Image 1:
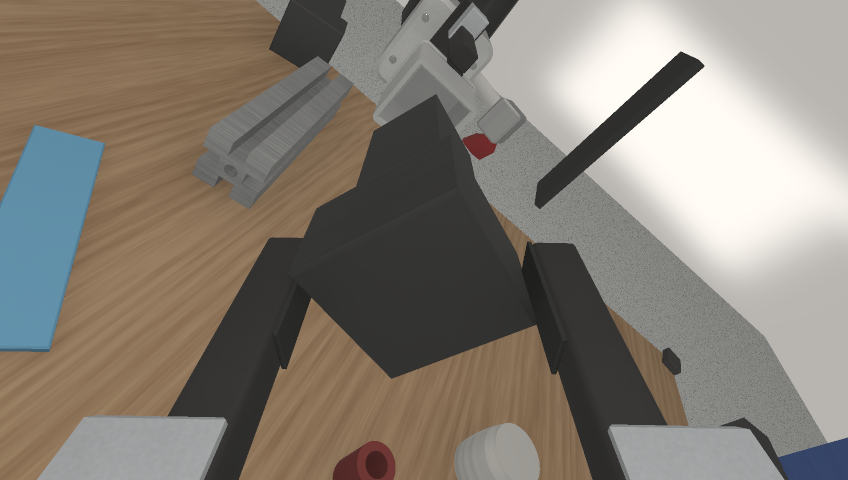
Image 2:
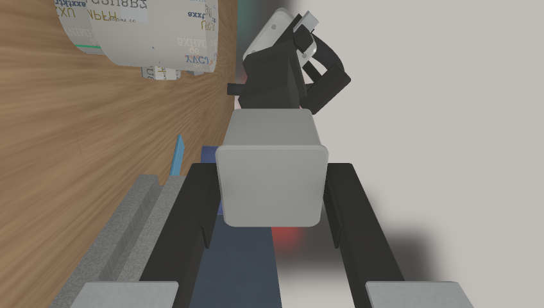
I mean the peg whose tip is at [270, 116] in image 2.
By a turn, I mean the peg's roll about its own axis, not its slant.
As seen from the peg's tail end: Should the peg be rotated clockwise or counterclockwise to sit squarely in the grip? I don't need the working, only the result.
clockwise
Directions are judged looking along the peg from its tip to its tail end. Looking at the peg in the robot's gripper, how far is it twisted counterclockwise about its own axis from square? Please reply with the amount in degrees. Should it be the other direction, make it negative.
-31
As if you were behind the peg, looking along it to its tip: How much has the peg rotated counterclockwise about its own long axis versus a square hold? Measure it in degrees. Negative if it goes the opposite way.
31
